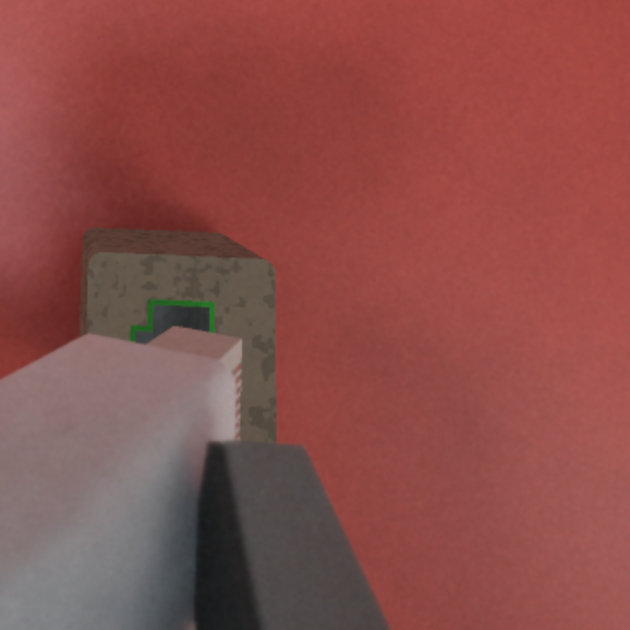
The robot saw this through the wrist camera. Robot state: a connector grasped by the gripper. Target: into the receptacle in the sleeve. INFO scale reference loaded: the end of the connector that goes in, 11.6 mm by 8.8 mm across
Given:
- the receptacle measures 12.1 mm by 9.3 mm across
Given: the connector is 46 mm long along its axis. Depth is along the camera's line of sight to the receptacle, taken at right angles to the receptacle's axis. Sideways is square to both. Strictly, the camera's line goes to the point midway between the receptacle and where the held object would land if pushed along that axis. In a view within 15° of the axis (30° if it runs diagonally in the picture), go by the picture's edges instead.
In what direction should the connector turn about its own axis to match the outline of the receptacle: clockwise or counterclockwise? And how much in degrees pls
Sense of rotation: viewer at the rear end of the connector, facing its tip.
1° counterclockwise
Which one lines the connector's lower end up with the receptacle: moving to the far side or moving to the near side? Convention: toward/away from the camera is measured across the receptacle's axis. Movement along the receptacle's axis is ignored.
Far side
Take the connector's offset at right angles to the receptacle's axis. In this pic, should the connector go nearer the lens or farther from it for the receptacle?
Farther
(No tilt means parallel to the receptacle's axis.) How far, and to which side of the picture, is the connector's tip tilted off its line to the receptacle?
24° to the right
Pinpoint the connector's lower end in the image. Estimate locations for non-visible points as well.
(206, 394)
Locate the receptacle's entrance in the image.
(180, 355)
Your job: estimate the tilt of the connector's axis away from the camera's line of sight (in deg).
24
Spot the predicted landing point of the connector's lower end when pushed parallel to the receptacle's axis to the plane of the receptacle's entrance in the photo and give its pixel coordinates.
(169, 329)
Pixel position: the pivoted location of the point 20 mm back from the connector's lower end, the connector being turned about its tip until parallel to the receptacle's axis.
(261, 493)
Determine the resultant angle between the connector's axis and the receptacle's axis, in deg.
27
